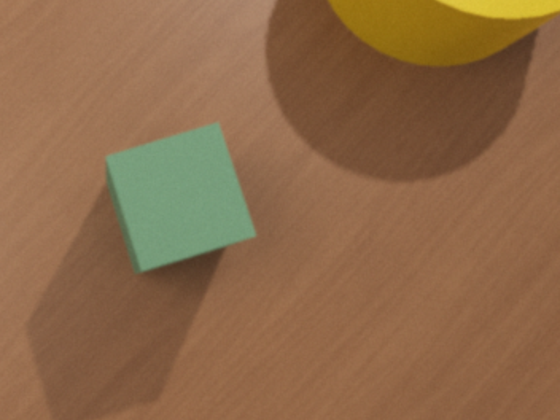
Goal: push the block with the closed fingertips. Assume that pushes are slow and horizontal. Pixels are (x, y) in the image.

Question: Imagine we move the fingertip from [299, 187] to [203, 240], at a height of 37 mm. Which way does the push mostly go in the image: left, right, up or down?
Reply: left

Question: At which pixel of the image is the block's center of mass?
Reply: [172, 205]

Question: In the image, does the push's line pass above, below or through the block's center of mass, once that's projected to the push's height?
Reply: Below it

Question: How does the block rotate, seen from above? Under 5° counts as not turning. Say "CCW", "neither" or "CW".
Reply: CW
